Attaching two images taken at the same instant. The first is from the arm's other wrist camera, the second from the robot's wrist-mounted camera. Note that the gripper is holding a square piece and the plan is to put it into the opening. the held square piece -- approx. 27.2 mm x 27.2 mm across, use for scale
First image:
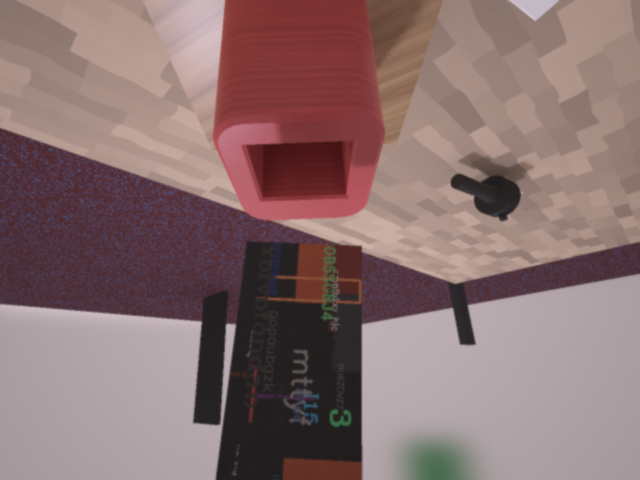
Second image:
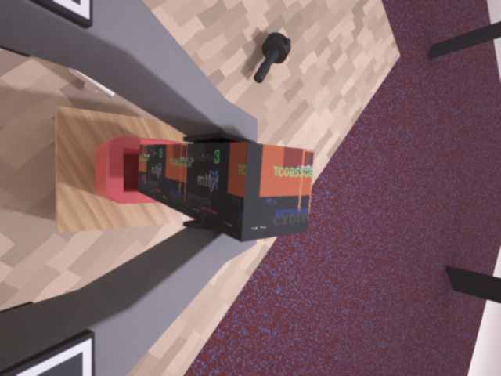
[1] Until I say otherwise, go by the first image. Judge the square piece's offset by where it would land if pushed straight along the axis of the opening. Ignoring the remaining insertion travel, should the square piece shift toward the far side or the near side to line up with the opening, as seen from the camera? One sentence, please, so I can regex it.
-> It should shift toward the near side.
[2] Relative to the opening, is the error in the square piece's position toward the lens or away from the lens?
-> Away from the lens
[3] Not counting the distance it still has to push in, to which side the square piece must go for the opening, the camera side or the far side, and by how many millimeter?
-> To the camera side, 2.1 mm.
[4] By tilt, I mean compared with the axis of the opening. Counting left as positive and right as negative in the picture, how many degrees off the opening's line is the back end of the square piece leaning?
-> 5°
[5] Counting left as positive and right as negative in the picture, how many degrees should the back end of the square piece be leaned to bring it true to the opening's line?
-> -5°
